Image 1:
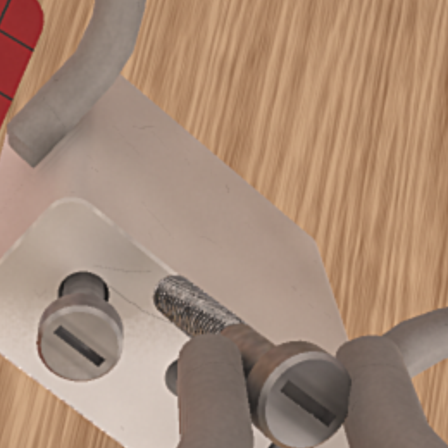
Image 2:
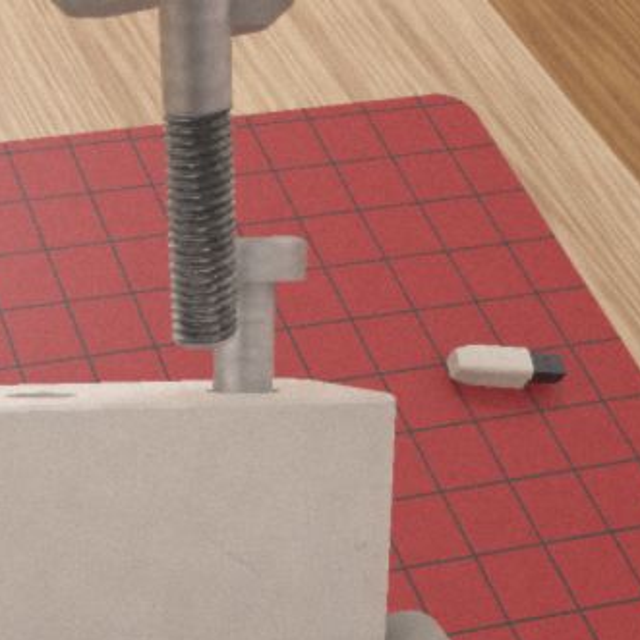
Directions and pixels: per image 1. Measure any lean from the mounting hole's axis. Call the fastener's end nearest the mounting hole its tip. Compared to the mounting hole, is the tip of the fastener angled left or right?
Left.

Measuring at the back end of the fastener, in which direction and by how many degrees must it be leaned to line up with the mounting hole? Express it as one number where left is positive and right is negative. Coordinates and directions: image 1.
+20°

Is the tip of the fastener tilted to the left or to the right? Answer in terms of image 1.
The tip is tilted to the left.

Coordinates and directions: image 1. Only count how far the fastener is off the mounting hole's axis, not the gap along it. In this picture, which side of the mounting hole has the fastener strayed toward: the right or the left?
It has strayed toward the left.

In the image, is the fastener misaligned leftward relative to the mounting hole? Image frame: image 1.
Yes

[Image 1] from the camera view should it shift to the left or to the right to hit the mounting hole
to the right

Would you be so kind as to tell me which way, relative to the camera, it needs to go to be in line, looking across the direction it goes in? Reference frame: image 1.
Away from the camera

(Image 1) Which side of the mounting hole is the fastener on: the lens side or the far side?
the lens side

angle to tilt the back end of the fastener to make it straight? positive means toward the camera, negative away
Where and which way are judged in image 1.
-7°

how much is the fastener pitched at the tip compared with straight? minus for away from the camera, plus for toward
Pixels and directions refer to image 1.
-7°

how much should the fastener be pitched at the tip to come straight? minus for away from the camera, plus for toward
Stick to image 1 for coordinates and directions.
+7°
